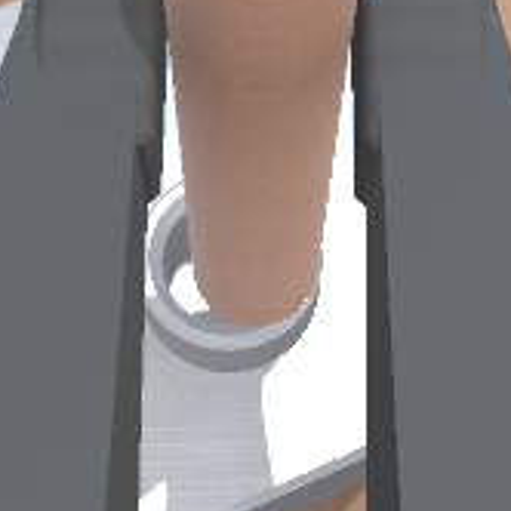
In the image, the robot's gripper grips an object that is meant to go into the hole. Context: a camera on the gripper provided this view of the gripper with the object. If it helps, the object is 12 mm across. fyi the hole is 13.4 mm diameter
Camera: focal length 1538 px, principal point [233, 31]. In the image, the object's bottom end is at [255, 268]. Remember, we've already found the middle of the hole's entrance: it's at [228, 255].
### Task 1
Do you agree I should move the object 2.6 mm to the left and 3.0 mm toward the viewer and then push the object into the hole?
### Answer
No. That move goes the wrong way. Move the object 2.6 mm to the left and 3.0 mm away from the viewer. Then guide it straight in.

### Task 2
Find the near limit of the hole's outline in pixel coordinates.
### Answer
[229, 321]

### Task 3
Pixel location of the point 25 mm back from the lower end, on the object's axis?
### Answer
[257, 174]

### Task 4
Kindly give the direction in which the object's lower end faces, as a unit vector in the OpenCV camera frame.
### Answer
[0.01, 0.44, 0.90]

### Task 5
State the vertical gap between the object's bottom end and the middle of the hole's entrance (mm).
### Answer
5.4

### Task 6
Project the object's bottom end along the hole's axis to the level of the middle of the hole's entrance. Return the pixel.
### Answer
[255, 284]

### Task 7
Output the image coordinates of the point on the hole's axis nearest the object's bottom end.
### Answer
[227, 238]

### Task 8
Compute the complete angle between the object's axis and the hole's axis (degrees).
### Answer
0.1
